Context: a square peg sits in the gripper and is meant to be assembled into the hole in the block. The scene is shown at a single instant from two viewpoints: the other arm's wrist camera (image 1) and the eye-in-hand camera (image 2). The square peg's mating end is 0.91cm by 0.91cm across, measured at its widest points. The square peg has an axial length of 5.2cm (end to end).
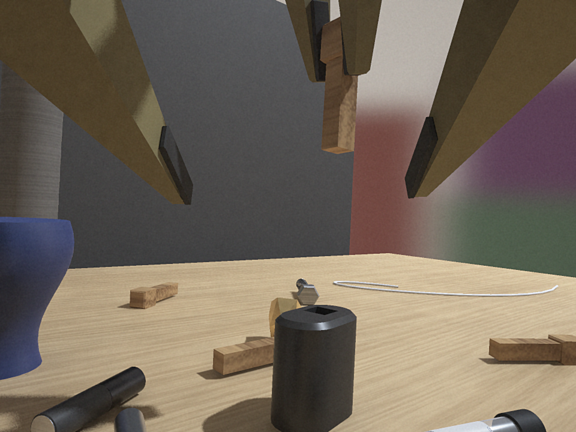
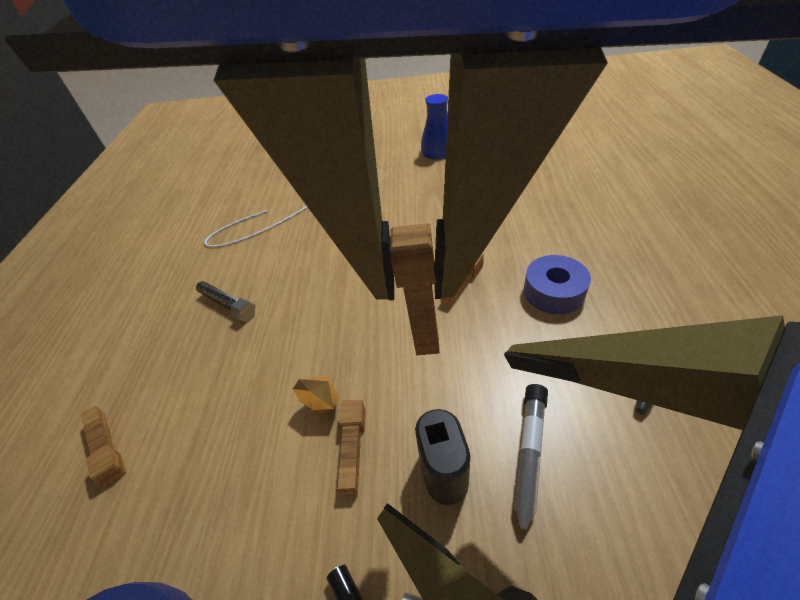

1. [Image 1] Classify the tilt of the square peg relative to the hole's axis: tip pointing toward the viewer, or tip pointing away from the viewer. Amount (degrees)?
5 deg toward
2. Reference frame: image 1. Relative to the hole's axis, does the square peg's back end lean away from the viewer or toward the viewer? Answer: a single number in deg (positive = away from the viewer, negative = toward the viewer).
+5
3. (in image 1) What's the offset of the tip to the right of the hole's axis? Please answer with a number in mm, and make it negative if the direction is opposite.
+3.6
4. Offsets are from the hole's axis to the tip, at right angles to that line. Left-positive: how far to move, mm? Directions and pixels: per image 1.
3.6 mm
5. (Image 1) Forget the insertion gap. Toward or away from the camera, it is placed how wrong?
Too far away from the camera
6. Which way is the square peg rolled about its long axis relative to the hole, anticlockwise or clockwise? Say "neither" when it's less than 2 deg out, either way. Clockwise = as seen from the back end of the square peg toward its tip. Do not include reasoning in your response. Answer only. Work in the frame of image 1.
clockwise
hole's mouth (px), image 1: (320, 310)
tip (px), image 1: (337, 150)
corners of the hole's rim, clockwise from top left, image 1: (302, 310), (317, 306), (338, 310), (324, 315)
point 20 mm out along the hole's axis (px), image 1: (323, 258)
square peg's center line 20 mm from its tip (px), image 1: (340, 101)
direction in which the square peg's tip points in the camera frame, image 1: [-0.07, 1.00, -0.08]
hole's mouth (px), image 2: (436, 433)
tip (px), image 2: (427, 345)
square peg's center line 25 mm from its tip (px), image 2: (420, 298)
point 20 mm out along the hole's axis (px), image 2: (435, 413)
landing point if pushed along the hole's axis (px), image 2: (433, 421)
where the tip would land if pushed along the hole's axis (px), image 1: (330, 308)
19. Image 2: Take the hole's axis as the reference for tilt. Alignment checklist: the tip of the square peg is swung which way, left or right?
right
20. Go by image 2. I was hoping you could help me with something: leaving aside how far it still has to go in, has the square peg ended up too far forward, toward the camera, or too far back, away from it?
back
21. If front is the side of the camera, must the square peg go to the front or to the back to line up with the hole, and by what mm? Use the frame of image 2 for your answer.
To the front, 6.3 mm.
